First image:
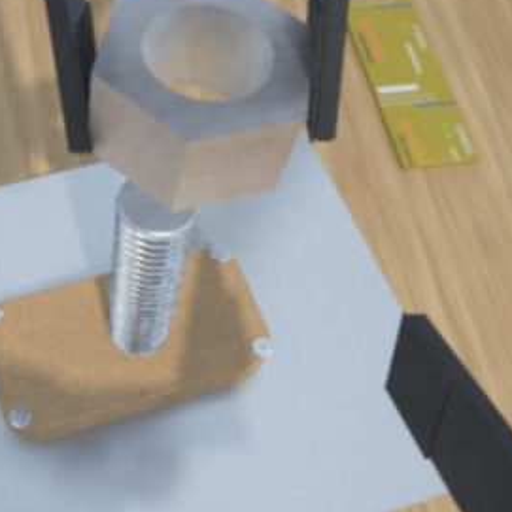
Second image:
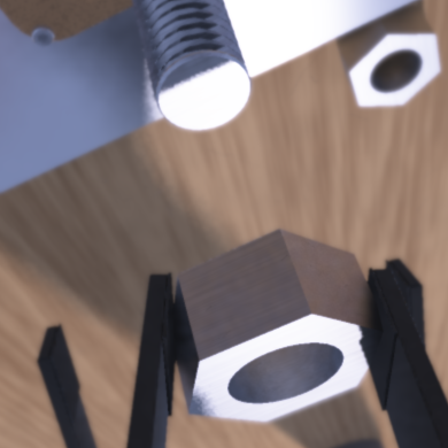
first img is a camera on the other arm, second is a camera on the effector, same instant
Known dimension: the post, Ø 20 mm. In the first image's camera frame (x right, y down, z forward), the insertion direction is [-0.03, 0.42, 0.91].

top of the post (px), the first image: [158, 199]
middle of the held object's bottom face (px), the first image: [189, 129]
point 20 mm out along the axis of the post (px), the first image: [168, 142]
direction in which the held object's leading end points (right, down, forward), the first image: [-0.06, 0.44, 0.90]
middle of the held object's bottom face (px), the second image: [259, 293]
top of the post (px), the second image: [204, 94]
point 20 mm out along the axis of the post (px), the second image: [225, 169]
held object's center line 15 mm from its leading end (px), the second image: [282, 364]
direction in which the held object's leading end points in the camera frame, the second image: [-0.24, -0.80, 0.55]
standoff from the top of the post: 39 mm
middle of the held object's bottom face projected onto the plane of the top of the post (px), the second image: [215, 140]
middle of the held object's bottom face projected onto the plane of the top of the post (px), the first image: [166, 248]
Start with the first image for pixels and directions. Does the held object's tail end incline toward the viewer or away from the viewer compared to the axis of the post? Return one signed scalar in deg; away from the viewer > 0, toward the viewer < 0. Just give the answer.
2
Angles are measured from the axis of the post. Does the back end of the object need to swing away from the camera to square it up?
No
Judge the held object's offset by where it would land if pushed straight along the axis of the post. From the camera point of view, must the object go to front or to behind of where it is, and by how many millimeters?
To behind, 13 mm
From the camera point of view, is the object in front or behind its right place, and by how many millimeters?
In front, 13 mm
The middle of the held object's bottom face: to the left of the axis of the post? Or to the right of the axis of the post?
right
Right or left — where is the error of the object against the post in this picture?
Right
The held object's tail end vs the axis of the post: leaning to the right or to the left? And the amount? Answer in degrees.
right, 2 degrees
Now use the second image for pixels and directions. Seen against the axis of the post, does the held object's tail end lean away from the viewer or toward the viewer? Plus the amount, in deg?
toward, 1 degree
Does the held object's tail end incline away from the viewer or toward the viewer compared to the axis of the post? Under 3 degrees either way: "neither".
neither
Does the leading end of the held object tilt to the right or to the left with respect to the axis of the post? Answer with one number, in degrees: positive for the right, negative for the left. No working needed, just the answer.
-2
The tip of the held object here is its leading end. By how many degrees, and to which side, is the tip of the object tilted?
2° to the left
